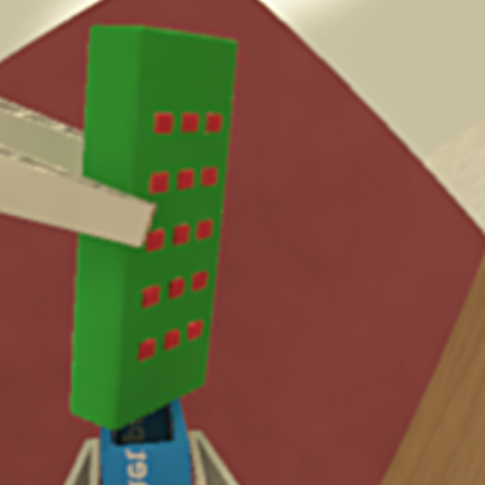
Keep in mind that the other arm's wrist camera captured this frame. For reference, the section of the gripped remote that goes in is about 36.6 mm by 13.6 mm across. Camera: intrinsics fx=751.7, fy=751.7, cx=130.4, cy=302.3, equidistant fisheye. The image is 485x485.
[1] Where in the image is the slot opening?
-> (141, 411)

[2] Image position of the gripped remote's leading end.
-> (140, 398)

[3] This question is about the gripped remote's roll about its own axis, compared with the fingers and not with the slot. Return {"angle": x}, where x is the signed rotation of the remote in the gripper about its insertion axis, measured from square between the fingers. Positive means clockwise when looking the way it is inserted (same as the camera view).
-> {"angle": 23}

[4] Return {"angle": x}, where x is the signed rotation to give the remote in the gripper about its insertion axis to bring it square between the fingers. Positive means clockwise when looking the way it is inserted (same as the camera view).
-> {"angle": -23}

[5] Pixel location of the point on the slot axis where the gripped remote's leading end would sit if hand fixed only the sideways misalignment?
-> (140, 399)

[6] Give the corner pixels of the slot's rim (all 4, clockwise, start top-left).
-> (111, 385), (166, 381), (177, 441), (110, 447)

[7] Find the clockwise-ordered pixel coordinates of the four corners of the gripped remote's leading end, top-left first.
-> (70, 413), (164, 371), (203, 385), (112, 431)

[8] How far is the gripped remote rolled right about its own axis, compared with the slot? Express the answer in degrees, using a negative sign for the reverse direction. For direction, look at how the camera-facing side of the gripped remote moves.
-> -40

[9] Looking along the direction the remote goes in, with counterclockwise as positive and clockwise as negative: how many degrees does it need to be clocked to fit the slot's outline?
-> 40°

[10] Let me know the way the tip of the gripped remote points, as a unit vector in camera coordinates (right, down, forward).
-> [-0.07, 0.95, 0.31]

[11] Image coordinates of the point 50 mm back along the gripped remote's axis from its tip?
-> (157, 188)

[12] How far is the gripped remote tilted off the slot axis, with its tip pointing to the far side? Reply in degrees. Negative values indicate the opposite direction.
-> 4

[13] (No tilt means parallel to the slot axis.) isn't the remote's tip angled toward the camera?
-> no

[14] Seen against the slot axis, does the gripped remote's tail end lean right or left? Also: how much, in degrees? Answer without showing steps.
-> right, 8 degrees

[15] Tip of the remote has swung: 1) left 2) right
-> 1

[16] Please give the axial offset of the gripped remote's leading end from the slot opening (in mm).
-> 3.1 mm
